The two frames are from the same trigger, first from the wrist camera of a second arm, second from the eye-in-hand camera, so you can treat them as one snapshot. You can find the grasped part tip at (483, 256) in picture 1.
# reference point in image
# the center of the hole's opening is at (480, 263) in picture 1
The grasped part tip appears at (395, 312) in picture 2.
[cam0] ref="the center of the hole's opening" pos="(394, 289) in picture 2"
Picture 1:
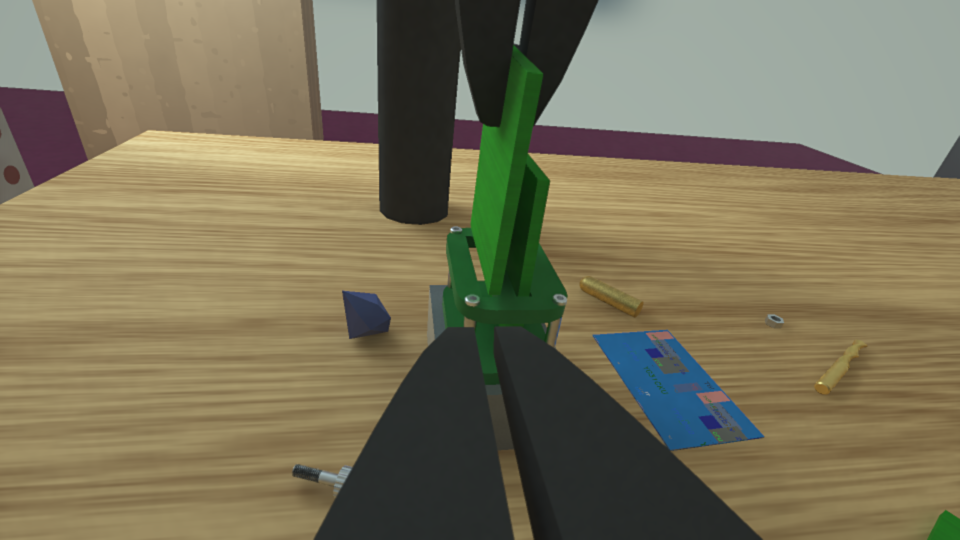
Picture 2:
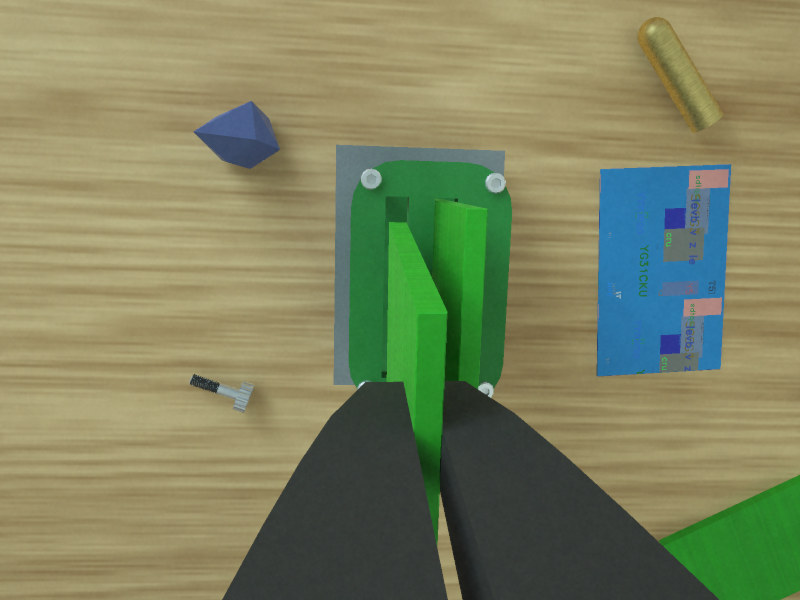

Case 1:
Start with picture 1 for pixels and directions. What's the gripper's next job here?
Tilt the grasped part's back end 5.9° away from the camera, pivoting on its tip. Move the grasped part 1 mm left and 5 mm away from the camera. Then slide it straight in.
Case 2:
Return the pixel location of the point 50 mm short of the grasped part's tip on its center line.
(501, 142)
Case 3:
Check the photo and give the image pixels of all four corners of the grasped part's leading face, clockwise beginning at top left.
(470, 225), (479, 225), (500, 295), (488, 295)
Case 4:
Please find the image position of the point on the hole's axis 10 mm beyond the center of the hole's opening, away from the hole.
(482, 242)
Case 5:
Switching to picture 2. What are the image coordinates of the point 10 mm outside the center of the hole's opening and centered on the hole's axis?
(397, 295)
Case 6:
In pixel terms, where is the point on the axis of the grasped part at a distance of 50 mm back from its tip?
(411, 386)
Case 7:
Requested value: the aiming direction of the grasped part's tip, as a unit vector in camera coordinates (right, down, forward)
[-0.08, -0.28, 0.96]
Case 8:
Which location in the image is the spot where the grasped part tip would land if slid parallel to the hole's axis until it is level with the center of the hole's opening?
(394, 308)
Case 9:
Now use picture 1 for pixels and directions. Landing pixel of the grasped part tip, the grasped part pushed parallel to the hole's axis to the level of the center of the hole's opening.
(482, 269)
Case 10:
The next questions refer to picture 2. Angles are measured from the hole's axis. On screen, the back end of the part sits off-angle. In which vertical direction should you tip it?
Up
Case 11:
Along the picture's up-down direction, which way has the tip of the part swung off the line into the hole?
Upward
